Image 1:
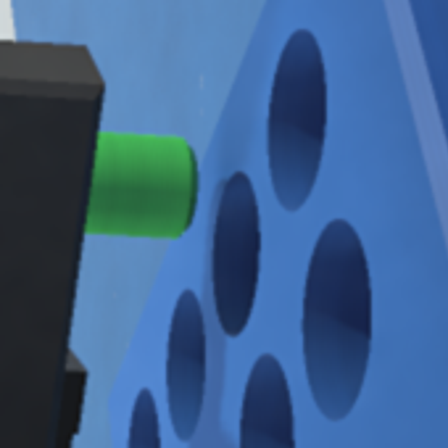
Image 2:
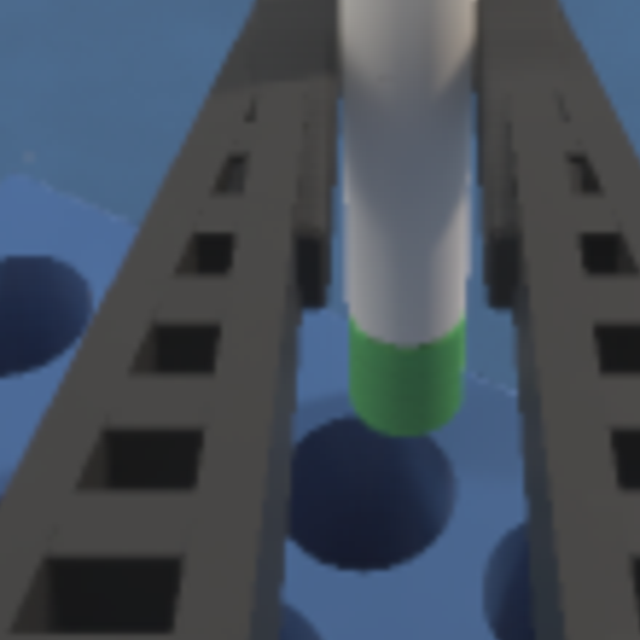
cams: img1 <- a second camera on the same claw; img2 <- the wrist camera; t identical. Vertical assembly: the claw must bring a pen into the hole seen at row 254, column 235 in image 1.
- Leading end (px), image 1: (187, 188)
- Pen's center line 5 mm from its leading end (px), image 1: (138, 185)
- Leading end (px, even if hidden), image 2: (406, 396)
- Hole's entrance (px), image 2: (365, 489)
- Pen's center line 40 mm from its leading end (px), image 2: (407, 51)
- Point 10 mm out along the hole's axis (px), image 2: (363, 414)
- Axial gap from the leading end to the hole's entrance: 3.7 mm
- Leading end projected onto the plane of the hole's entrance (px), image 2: (406, 423)
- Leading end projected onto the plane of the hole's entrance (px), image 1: (224, 191)
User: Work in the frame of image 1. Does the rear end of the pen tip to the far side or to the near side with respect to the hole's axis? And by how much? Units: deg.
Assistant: 0°
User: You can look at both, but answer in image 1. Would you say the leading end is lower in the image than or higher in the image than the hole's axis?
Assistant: Higher
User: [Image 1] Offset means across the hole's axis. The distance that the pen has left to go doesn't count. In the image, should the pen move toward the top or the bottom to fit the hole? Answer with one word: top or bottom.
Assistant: bottom
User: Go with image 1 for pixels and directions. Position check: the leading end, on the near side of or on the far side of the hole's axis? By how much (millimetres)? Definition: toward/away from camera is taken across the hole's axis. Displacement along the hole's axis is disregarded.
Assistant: Far side, 5.0 mm
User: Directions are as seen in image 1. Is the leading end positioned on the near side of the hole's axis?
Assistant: No
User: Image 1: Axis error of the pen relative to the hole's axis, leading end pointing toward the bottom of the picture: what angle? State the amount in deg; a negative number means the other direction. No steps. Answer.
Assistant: 0
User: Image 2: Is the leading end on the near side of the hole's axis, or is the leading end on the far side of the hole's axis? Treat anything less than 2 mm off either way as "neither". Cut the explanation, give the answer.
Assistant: Far side
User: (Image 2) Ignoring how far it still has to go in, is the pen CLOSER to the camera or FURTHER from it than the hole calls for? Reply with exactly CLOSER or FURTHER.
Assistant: FURTHER
